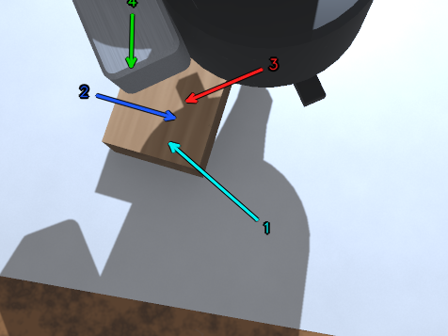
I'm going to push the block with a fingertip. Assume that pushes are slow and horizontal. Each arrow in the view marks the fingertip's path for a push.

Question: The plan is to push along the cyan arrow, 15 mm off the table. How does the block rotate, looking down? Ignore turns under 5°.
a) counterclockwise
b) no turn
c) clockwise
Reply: c
